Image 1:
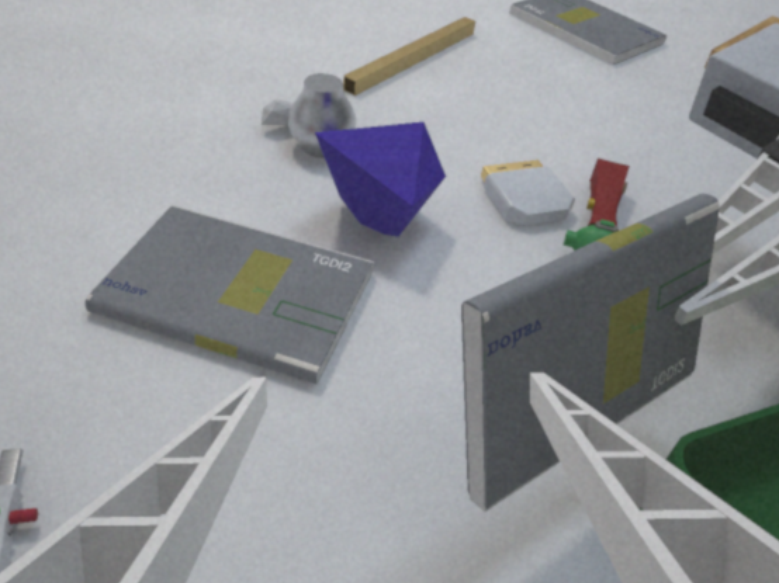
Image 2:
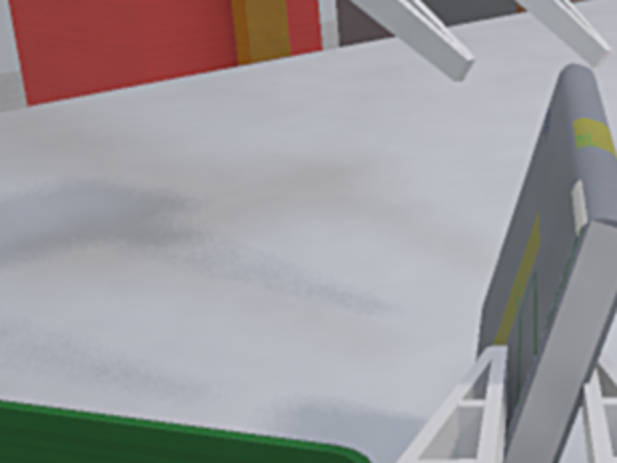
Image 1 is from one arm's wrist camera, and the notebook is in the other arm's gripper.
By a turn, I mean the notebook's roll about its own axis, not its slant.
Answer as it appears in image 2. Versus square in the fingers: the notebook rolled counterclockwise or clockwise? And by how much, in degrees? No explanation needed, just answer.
19° clockwise

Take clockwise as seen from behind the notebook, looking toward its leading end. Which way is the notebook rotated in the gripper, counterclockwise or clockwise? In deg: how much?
19° clockwise

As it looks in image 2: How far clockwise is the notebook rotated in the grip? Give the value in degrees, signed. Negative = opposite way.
+19
